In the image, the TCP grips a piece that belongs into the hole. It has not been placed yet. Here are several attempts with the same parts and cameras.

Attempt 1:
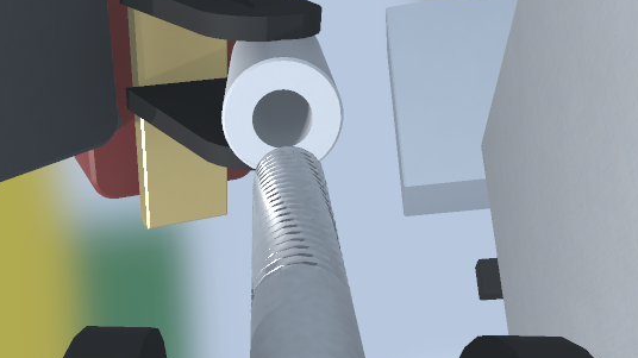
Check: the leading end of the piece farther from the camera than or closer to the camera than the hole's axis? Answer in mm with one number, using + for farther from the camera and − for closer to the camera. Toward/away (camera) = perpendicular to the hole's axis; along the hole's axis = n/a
0
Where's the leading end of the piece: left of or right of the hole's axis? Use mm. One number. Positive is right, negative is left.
0

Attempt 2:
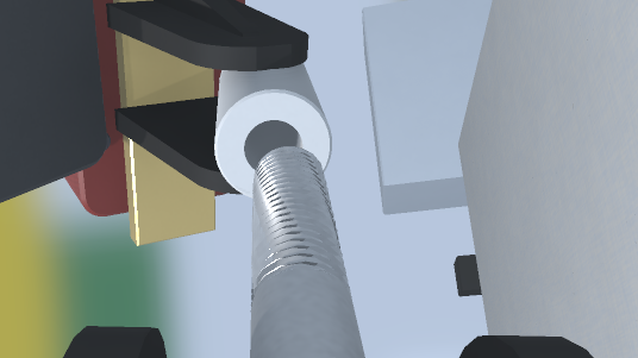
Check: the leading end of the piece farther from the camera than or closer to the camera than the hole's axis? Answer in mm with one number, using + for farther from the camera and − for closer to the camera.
-4
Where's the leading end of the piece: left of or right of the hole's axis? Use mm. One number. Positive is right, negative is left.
1

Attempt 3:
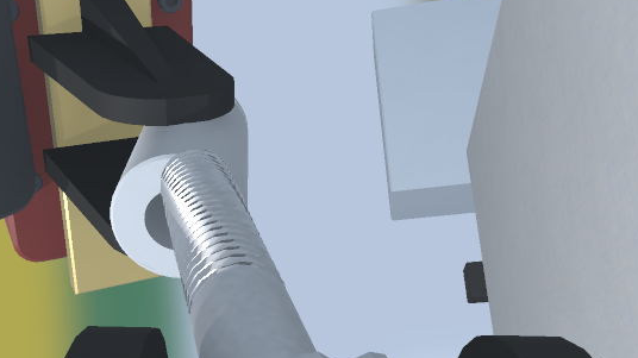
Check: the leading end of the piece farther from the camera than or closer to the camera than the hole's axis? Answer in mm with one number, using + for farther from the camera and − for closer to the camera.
-8
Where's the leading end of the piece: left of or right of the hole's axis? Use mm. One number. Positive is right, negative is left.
1

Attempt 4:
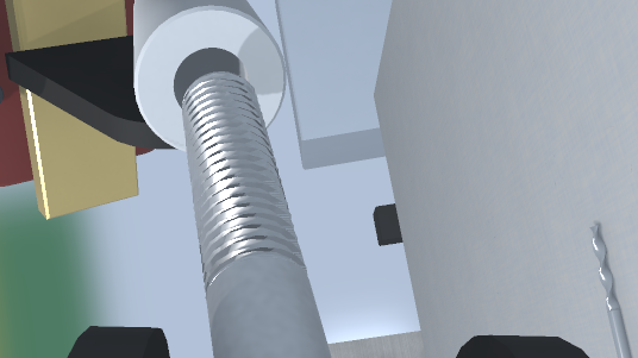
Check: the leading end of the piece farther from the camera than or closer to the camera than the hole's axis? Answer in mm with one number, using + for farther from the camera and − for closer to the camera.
0
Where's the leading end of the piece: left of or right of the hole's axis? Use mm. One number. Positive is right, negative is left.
0
